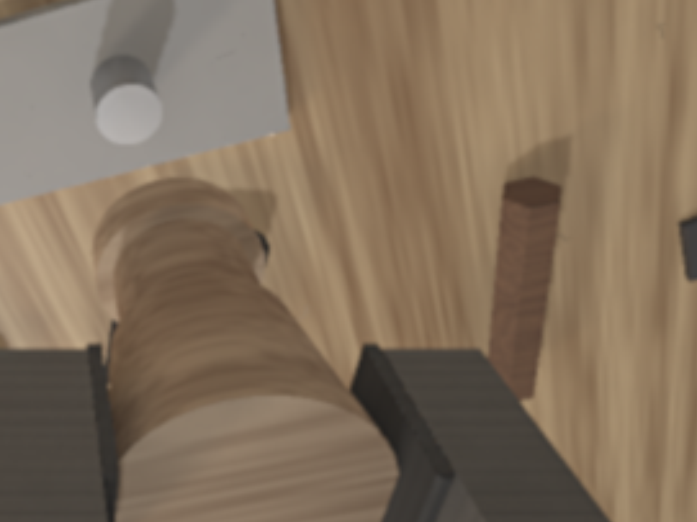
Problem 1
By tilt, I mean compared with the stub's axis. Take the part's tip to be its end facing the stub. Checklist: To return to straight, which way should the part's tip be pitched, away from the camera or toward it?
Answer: The tip should be pitched 2.2° toward the camera.
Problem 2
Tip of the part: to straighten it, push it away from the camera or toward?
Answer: Toward
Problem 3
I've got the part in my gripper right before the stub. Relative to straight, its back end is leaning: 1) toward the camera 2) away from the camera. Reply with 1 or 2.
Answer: 1
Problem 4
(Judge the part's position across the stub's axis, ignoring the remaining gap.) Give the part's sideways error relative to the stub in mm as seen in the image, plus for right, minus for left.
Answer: +1.3 mm
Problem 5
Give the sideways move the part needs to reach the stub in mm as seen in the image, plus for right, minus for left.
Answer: -1.3 mm
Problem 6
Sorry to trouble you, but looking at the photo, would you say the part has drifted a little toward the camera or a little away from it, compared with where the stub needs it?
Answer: toward
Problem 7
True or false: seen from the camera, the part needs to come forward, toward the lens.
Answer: False
